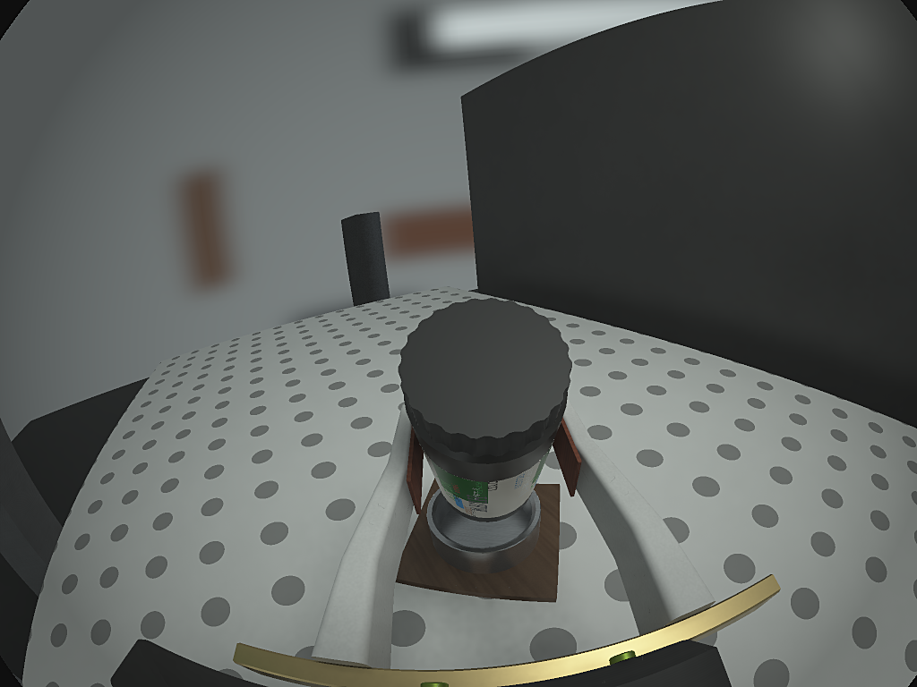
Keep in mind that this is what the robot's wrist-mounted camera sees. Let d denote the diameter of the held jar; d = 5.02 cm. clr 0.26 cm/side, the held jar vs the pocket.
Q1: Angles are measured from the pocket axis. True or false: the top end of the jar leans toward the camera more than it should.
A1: True
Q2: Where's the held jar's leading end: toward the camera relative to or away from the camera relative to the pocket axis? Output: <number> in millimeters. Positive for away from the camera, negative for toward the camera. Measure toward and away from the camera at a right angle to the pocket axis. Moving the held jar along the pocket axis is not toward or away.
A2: 0
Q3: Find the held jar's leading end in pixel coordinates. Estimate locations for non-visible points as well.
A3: [487, 477]
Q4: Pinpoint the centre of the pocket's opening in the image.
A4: [483, 507]
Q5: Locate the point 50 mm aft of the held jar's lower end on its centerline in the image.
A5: [486, 439]
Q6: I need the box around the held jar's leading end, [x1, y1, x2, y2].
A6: [443, 438, 530, 519]
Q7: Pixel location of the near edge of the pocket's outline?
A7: [486, 545]
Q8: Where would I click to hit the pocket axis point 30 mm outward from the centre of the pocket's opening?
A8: [480, 469]
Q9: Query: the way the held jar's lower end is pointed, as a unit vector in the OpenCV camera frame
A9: [0.06, 0.63, 0.77]
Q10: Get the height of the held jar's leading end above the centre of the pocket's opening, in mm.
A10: 24 mm
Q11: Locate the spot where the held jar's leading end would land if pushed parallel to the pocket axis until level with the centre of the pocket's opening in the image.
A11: [489, 506]
